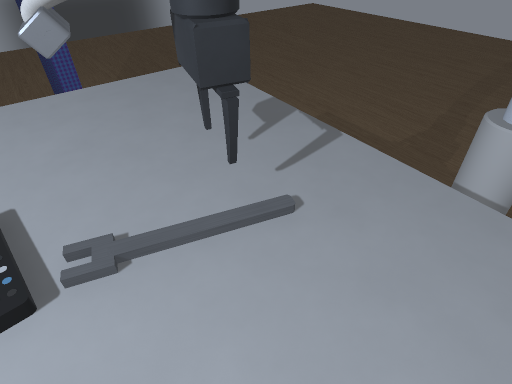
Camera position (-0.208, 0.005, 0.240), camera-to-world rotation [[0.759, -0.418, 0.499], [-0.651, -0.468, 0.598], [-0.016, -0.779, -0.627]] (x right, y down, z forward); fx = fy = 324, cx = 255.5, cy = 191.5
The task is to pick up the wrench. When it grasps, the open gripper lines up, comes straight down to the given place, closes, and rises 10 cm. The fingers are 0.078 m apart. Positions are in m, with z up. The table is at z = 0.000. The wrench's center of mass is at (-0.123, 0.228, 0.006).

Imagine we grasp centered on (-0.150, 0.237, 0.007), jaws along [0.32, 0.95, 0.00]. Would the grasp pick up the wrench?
Yes.
